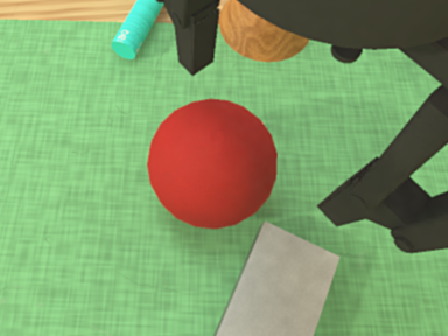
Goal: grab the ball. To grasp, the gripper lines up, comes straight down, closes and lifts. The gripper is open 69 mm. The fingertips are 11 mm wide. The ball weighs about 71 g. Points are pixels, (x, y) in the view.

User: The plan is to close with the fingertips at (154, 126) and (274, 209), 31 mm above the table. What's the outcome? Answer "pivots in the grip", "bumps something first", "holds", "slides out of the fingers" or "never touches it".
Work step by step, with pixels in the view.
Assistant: Way in: clear.
The fingers overlap it by 30 mm from their tips.
Width at the pads: 60 mm
Once gripped, the pads press on it head-on.
Weight: about 71 g
Center of mass: (211, 163), 2 mm horizontally from the middle of where it's gripped
The pads can hold that.
Answer: holds
